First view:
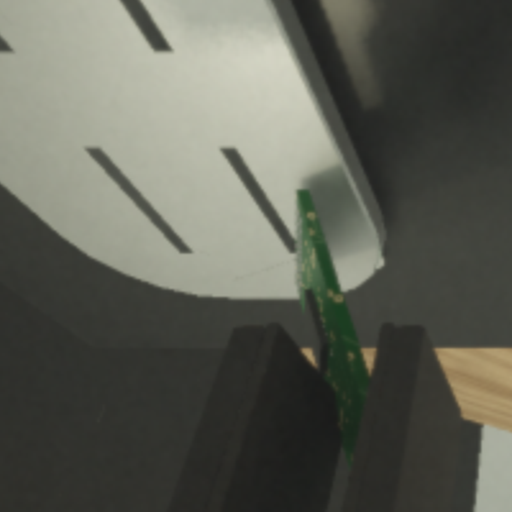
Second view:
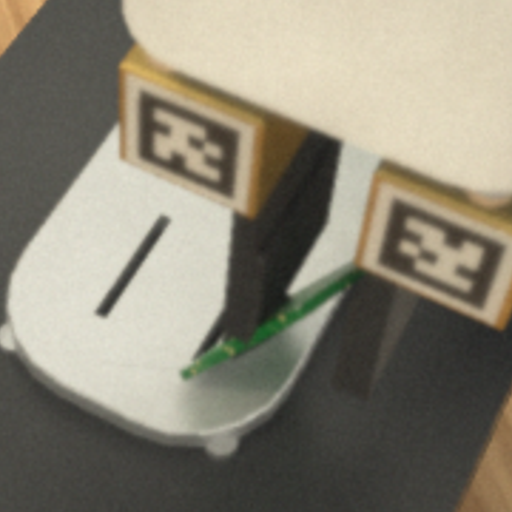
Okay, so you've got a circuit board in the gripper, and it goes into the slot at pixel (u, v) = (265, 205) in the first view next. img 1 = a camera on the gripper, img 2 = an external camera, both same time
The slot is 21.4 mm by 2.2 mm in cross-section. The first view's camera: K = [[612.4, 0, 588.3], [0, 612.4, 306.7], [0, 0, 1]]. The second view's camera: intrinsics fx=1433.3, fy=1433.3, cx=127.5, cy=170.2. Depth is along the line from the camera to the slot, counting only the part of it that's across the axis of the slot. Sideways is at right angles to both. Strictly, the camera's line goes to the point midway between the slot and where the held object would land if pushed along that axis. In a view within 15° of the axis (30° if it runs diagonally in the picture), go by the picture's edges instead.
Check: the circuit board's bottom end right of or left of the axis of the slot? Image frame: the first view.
Right
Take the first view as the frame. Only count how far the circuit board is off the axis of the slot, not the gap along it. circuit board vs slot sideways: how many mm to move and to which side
5.7 mm, left
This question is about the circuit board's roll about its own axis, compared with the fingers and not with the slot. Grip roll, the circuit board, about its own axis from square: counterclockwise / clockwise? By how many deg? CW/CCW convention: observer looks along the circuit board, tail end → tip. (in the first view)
Clockwise, 22.8°
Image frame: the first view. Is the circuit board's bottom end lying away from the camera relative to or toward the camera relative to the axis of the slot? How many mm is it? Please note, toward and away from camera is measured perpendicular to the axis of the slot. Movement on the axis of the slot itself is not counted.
Away, 2.8 mm
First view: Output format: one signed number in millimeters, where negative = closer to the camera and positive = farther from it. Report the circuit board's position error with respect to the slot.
2.8
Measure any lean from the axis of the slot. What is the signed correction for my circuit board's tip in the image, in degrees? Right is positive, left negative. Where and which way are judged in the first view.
23.7°
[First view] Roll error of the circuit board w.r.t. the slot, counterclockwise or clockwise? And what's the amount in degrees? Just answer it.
Clockwise, 21.7°
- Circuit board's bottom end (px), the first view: (301, 240)
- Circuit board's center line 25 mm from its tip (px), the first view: (347, 388)
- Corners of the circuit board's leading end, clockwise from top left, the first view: (295, 188), (308, 187), (306, 282), (295, 284)
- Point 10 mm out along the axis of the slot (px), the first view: (243, 264)
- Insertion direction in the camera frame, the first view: [0.00, -0.84, 0.54]
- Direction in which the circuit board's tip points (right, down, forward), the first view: [-0.43, -0.80, 0.42]
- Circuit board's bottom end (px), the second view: (232, 340)
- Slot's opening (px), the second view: (229, 310)
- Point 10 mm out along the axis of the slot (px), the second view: (233, 274)
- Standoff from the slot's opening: 1.7 mm
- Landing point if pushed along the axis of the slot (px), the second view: (232, 346)
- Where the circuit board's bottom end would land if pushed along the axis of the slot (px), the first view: (304, 231)
